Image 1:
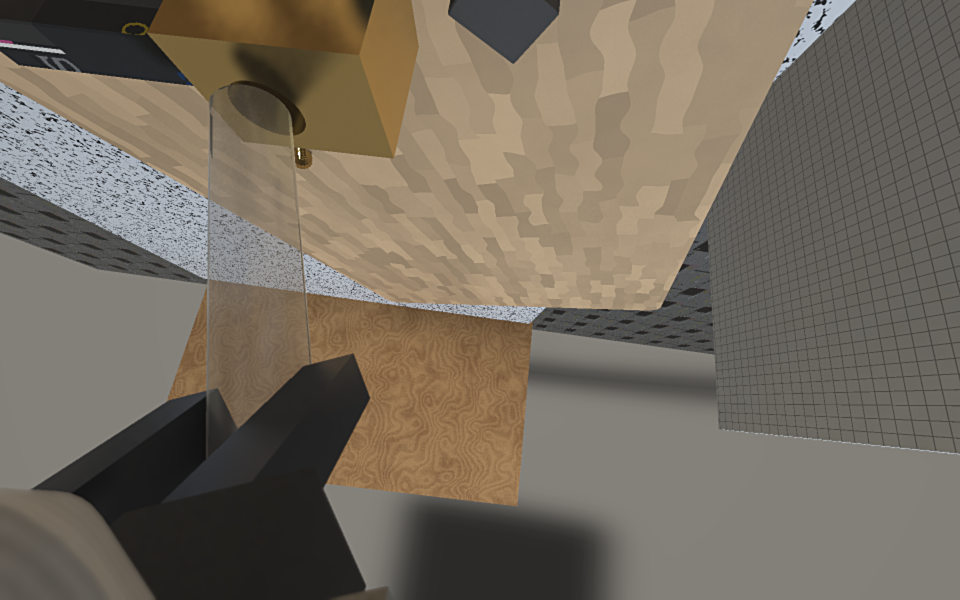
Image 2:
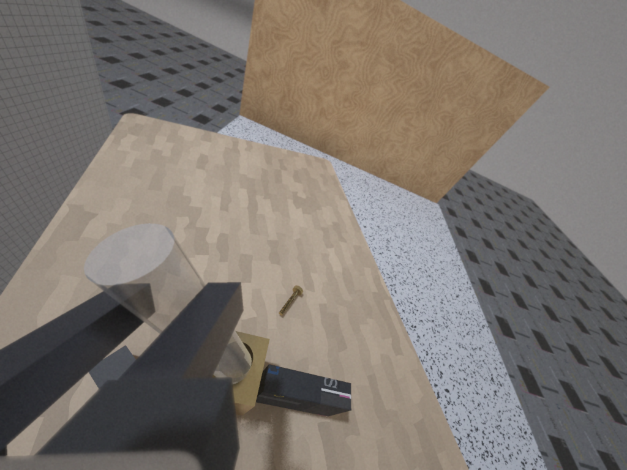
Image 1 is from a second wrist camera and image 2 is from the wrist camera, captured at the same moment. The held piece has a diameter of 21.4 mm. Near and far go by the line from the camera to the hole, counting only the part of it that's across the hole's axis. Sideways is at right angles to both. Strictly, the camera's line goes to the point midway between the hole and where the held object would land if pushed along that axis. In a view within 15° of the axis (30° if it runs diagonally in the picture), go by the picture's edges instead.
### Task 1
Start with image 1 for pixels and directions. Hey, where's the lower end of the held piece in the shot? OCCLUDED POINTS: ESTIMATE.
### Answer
(252, 113)
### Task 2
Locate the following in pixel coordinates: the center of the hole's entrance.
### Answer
(268, 110)
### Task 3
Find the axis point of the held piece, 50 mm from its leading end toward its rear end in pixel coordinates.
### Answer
(258, 259)
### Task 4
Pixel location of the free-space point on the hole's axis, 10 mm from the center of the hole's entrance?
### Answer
(259, 136)
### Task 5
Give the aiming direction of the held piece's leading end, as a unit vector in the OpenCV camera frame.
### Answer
[-0.22, -0.92, 0.31]
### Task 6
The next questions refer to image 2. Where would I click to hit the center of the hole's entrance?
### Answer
(236, 358)
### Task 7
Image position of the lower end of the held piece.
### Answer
(235, 365)
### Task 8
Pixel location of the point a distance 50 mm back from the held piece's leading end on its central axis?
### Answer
(210, 337)
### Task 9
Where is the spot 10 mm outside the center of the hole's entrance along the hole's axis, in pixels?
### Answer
(238, 354)
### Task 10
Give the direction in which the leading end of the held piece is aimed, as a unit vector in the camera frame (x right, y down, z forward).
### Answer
[-0.01, 0.68, 0.73]
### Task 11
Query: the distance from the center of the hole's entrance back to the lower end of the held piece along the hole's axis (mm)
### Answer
6.3 mm
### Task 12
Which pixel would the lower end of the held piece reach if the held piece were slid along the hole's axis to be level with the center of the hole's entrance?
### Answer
(233, 367)
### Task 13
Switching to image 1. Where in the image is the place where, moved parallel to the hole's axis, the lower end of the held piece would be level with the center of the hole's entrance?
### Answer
(258, 96)
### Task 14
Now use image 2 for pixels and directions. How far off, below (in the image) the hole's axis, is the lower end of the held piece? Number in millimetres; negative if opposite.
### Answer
5.4
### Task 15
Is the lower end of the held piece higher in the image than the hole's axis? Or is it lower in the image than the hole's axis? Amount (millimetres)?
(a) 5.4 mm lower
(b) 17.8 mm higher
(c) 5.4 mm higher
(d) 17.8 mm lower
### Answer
a
